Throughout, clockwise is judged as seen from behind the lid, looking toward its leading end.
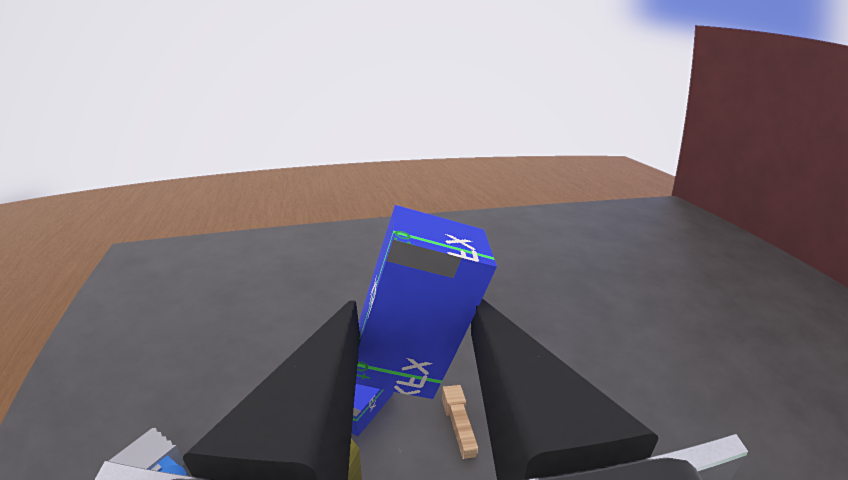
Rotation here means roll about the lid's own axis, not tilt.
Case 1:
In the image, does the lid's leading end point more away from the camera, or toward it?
away
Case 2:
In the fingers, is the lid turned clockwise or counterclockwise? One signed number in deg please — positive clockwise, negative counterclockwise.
19
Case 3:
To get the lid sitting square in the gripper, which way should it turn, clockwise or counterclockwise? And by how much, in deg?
19 degrees counterclockwise
